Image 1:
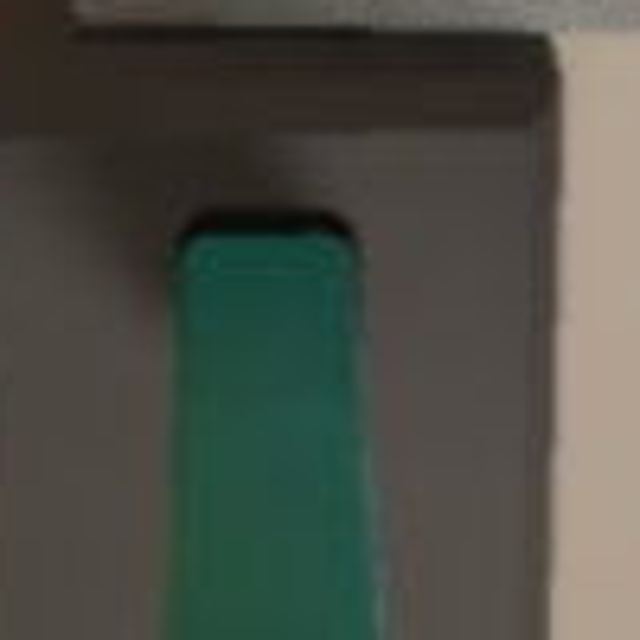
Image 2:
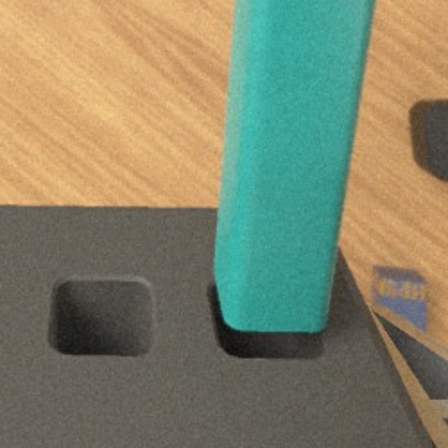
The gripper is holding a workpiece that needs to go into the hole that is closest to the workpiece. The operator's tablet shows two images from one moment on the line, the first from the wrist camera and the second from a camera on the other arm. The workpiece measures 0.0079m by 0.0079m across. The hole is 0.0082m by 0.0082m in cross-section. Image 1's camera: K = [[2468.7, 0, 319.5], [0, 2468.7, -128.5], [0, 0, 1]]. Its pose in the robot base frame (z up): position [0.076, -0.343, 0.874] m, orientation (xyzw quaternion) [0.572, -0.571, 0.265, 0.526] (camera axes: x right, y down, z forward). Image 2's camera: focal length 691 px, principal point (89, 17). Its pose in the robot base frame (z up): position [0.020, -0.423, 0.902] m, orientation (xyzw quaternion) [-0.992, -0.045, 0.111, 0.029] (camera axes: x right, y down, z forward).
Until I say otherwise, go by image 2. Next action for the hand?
It's lined up and straight, so guide it straight in.

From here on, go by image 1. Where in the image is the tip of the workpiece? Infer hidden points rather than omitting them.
(267, 308)

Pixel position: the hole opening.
(266, 290)

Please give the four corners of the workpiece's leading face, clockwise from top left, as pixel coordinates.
(189, 242), (342, 239), (342, 374), (193, 377)

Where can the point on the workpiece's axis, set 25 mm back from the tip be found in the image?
(272, 634)

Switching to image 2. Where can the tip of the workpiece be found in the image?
(266, 297)

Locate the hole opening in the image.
(264, 315)

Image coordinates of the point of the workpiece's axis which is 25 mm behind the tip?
(299, 8)

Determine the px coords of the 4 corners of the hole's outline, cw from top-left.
(208, 279), (301, 280), (329, 356), (222, 354)

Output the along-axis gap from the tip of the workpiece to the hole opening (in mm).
2 mm

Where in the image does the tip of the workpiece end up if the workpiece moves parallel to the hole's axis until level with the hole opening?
(264, 315)

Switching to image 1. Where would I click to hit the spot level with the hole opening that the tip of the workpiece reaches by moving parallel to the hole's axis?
(266, 290)
